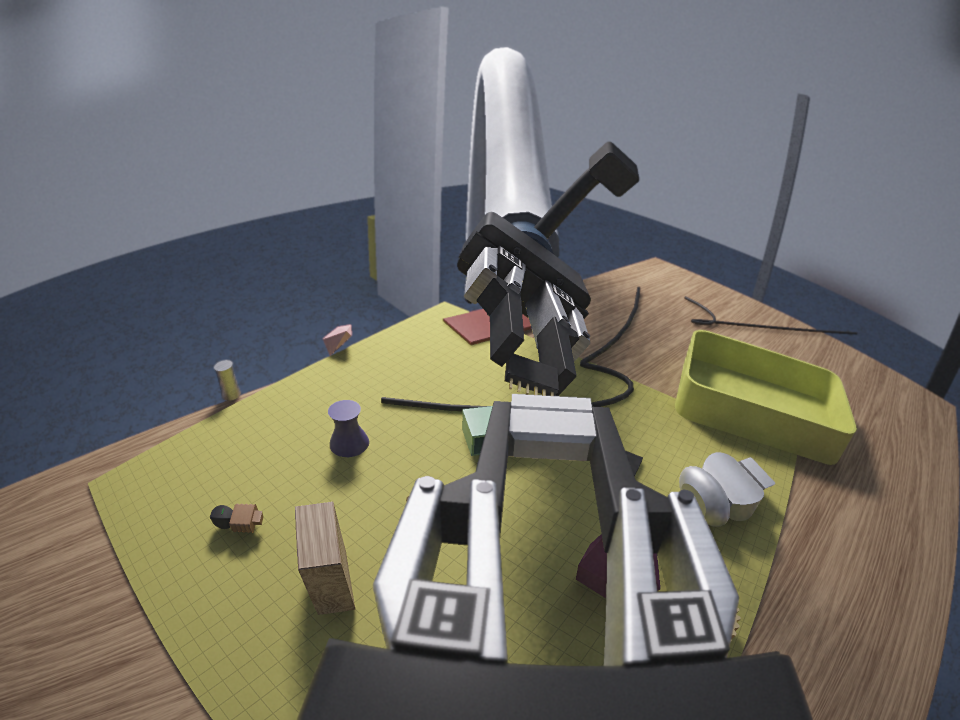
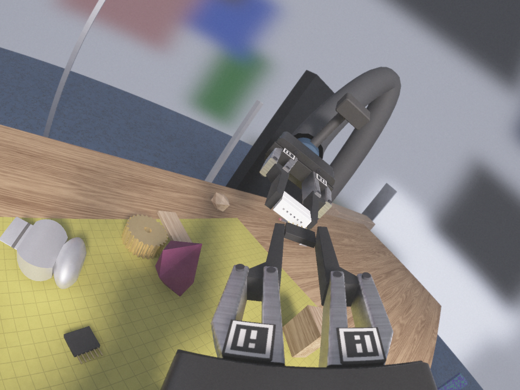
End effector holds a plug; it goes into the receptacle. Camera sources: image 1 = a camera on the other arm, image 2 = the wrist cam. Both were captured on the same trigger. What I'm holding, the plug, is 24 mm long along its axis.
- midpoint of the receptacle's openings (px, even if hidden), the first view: [550, 408]
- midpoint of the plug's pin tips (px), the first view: [531, 395]
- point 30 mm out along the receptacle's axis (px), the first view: [548, 366]
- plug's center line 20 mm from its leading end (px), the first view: [531, 368]
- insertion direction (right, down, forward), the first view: [-0.10, 0.51, -0.85]
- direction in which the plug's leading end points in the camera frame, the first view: [-0.10, 0.51, -0.85]
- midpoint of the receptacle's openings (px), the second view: [292, 215]
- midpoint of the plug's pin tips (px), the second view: [299, 225]
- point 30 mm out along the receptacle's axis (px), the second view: [291, 233]
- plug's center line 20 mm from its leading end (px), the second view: [299, 237]
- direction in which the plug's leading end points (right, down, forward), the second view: [0.13, -0.31, 0.94]
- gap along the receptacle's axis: 7.8 mm
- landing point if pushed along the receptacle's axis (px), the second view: [299, 221]
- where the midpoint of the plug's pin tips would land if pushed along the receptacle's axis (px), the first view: [531, 407]
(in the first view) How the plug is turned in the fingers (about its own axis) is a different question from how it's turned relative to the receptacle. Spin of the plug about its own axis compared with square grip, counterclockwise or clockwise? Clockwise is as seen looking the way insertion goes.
clockwise
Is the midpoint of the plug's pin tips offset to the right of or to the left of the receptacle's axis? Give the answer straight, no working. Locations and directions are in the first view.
left
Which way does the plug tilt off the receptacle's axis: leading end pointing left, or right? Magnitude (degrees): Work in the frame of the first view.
0.0 degrees
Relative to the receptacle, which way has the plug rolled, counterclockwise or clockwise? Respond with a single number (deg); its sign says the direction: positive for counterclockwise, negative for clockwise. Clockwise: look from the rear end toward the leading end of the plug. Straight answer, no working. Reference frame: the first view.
18.0
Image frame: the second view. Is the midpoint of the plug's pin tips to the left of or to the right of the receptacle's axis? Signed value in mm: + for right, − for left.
5.5
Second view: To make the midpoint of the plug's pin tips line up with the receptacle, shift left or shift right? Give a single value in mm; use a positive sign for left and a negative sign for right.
5.5
